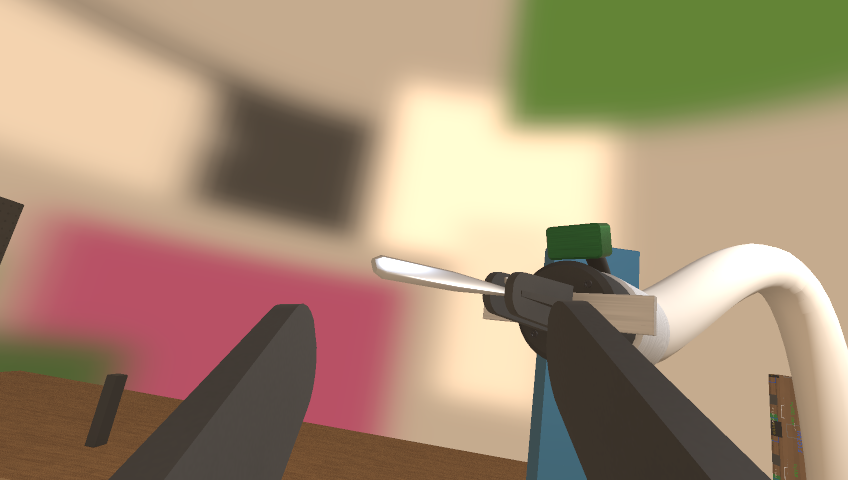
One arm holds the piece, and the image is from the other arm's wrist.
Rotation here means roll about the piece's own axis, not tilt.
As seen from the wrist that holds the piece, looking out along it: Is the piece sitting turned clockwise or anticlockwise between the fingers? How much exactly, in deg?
clockwise, 27.5 degrees
